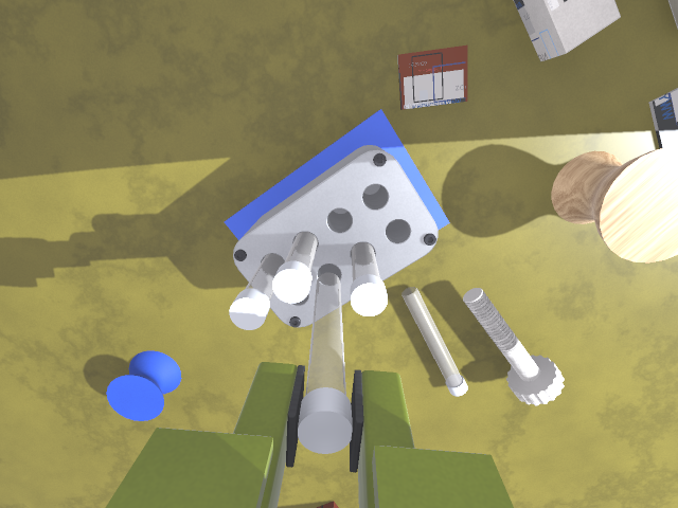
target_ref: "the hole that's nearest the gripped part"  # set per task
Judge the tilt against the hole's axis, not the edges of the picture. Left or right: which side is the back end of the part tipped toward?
Right
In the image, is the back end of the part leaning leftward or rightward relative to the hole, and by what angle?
Rightward, 2°
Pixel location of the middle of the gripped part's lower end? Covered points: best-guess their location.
[328, 282]
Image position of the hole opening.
[329, 275]
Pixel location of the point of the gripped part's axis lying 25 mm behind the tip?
[327, 312]
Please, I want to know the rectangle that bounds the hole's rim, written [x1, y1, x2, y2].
[317, 264, 341, 285]
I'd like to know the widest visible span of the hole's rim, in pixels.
24
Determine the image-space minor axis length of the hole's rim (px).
22
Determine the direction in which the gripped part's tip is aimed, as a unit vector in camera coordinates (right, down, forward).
[-0.02, -0.33, 0.94]
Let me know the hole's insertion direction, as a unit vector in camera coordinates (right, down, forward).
[0.02, -0.34, 0.94]
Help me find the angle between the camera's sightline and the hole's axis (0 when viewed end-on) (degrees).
23
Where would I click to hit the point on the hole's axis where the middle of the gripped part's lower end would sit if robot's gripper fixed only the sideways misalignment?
[328, 282]
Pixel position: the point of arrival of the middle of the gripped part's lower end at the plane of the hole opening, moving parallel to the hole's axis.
[329, 274]
